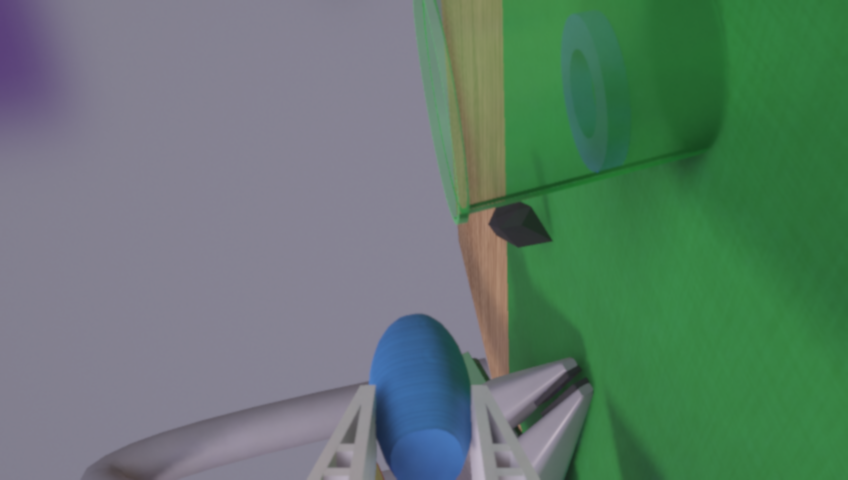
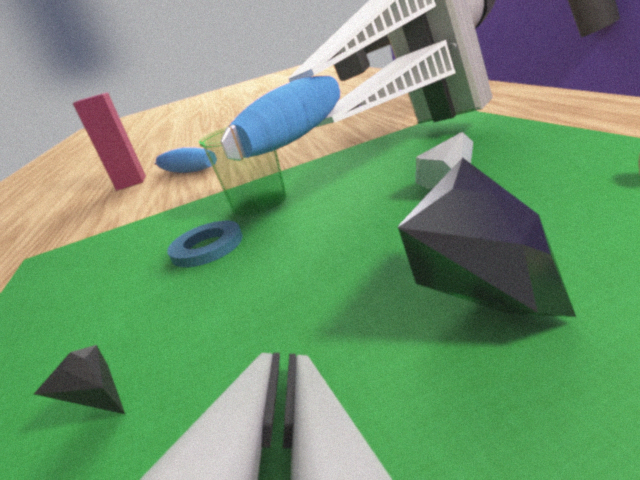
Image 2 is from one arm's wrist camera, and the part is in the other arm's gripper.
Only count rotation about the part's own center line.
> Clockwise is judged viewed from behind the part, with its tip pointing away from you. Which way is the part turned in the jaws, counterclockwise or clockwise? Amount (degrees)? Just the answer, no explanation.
10° counterclockwise
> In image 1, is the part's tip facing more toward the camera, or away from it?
away
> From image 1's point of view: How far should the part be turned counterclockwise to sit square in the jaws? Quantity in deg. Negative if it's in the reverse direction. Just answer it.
-10
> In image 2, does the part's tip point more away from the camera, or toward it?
toward
